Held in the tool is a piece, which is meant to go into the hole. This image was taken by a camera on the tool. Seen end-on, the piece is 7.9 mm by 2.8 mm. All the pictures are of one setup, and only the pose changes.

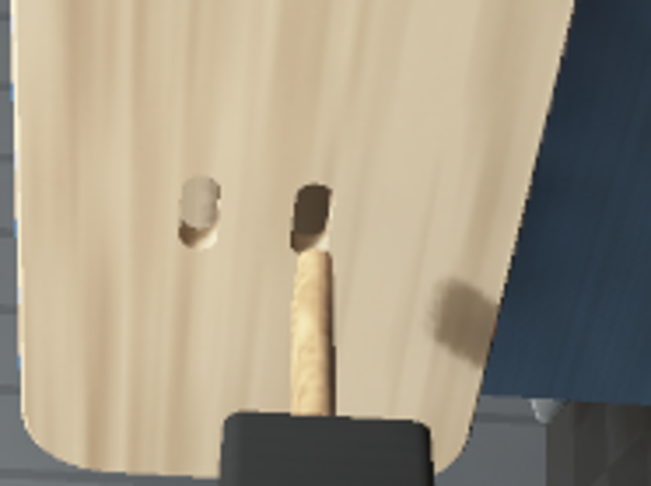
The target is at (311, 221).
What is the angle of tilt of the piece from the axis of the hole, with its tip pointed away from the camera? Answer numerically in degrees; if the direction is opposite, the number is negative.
0.0

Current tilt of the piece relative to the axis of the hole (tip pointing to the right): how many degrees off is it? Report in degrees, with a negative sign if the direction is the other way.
0.0

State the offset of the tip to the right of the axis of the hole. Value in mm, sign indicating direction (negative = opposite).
0

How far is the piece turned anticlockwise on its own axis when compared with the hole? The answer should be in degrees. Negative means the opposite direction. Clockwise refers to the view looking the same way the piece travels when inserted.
0.0

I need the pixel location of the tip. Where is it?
(312, 284)

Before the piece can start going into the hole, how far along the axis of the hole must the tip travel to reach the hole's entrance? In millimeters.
8 mm

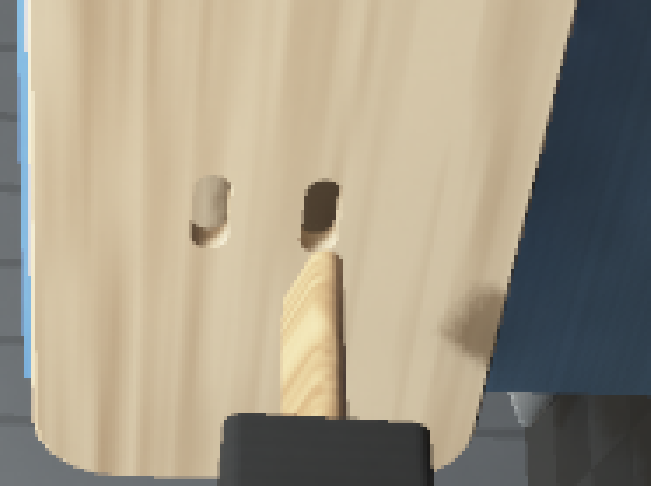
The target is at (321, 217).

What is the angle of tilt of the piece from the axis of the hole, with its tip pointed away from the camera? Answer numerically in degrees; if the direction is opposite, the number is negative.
-0.7

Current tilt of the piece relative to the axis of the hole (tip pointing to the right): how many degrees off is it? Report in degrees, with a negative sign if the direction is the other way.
2.4

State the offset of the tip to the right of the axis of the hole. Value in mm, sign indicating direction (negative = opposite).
-1

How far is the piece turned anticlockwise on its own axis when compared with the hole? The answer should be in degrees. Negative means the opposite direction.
-19.0

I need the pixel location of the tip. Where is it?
(312, 284)

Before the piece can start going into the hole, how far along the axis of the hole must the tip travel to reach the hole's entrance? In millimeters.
10 mm

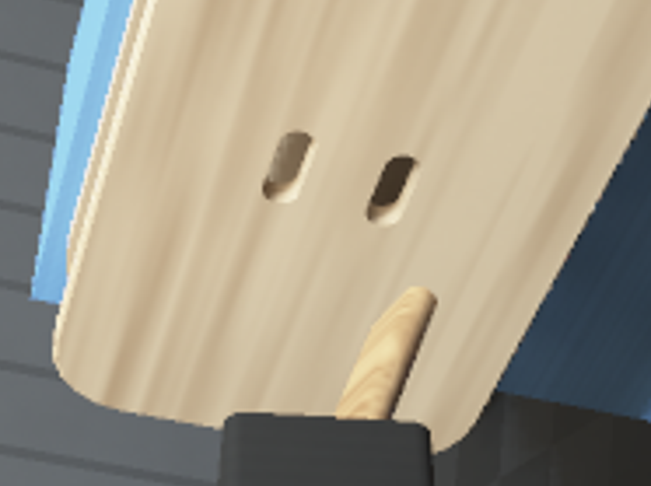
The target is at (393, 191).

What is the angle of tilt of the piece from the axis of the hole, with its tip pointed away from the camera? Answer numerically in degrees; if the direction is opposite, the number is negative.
6.9

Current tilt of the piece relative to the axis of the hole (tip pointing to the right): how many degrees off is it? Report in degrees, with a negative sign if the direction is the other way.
17.2

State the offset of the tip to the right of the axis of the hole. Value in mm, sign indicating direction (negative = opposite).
0

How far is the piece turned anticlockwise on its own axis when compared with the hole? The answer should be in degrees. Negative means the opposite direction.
-14.0

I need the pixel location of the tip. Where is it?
(403, 317)

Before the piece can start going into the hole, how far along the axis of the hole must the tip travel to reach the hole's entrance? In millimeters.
14 mm

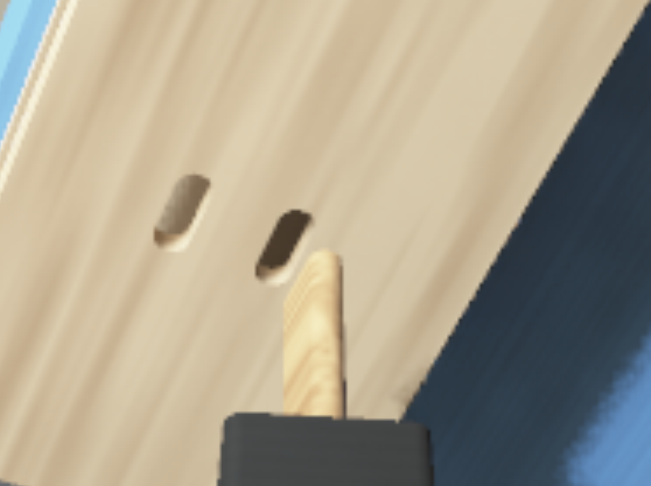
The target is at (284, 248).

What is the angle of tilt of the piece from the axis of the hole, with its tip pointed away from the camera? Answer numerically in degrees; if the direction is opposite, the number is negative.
-9.1

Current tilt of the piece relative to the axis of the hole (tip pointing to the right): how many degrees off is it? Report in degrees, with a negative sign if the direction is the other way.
1.7

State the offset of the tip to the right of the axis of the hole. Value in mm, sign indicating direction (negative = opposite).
2

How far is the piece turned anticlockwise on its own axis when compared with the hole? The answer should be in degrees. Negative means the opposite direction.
1.4

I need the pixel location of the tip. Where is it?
(312, 284)

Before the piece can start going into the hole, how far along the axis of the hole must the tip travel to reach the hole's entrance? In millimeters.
10 mm

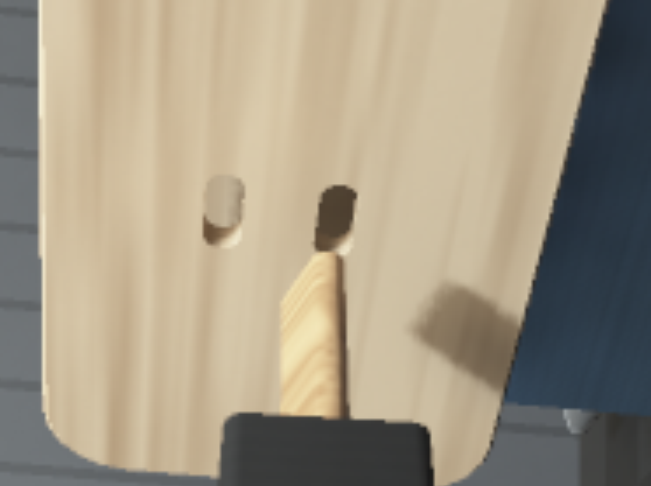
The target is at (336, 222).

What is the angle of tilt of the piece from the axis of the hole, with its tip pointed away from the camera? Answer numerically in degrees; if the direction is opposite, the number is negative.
-0.1

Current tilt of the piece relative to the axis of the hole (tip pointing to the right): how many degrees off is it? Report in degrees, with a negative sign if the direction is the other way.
-2.1

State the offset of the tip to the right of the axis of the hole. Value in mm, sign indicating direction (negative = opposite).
-2

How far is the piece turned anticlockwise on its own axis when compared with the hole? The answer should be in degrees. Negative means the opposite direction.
-21.7

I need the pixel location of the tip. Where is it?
(312, 284)

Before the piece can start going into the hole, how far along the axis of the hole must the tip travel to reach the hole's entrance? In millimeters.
7 mm

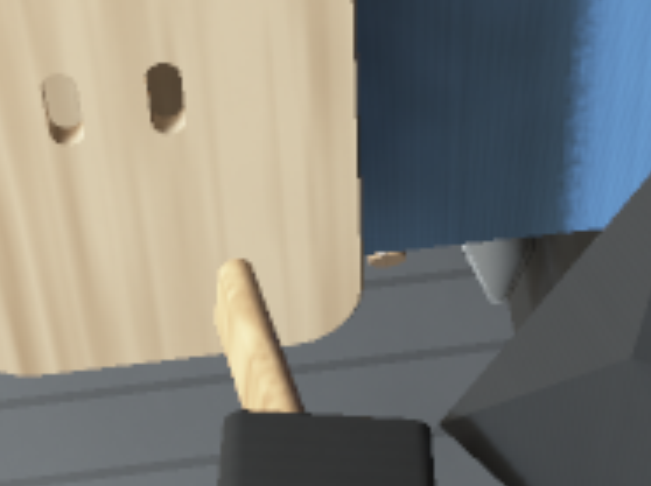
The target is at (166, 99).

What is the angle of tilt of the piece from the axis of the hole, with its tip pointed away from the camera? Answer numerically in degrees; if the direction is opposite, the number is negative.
0.1

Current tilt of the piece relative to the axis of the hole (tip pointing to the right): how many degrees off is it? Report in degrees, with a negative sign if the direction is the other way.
-8.5

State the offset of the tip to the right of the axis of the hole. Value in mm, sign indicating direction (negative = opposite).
4

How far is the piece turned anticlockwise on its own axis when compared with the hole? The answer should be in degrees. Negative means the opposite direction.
-8.0

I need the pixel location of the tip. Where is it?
(233, 295)

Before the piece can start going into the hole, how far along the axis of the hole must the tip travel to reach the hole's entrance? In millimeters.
27 mm

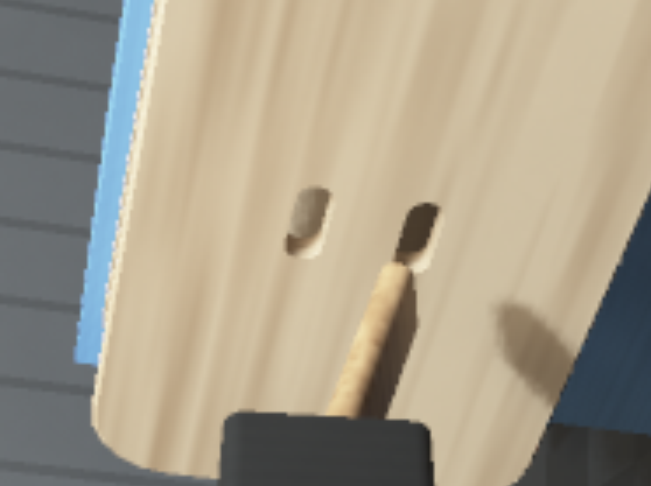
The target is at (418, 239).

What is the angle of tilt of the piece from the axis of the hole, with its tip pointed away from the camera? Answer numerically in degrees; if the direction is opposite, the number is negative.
3.3

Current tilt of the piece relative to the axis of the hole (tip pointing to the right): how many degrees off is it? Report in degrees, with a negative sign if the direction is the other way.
16.4

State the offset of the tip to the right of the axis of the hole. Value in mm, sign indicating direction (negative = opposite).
-2

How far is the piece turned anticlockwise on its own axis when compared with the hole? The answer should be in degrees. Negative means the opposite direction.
16.9

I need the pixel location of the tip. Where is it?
(399, 299)

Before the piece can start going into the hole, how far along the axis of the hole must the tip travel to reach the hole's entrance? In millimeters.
8 mm

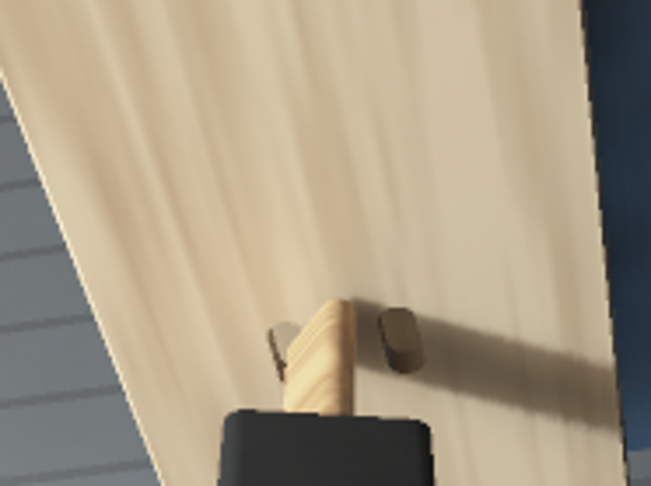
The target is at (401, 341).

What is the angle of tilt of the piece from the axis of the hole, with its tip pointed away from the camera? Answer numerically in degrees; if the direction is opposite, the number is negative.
10.6

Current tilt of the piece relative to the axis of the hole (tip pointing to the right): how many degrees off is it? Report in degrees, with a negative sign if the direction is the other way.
1.0

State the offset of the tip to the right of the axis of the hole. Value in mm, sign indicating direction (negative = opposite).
-7

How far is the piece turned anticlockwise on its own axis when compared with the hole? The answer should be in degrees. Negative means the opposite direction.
-44.3

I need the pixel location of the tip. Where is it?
(320, 333)

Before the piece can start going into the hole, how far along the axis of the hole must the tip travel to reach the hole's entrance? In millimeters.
1 mm
